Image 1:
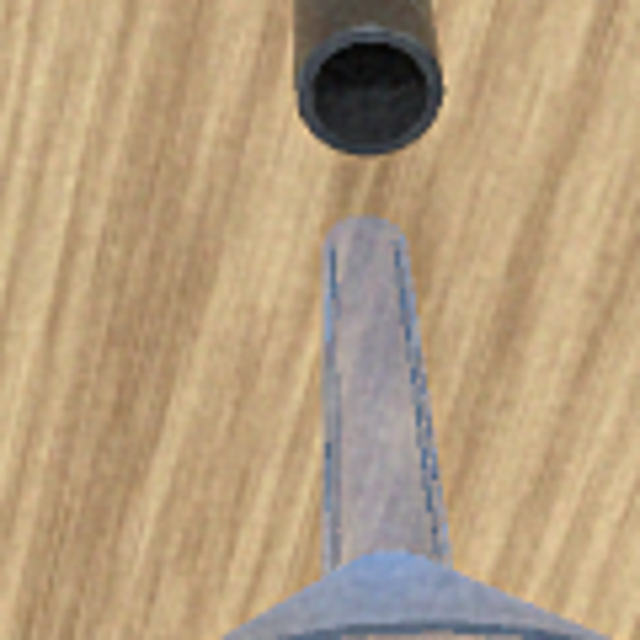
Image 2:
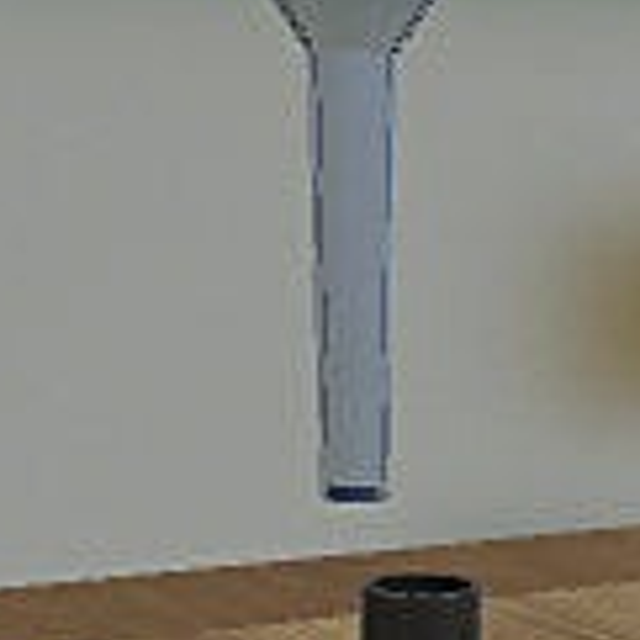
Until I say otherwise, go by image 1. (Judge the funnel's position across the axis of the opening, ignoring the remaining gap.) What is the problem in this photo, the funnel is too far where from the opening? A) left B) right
A

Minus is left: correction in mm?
1.4 mm

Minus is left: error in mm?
-1.4 mm

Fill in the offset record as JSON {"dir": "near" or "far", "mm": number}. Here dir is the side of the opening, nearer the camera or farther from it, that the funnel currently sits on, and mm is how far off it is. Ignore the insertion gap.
{"dir": "far", "mm": 11.4}

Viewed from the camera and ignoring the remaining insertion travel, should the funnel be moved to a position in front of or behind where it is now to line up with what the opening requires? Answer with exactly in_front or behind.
in_front

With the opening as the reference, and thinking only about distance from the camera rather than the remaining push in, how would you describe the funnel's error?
Further from the camera than the target
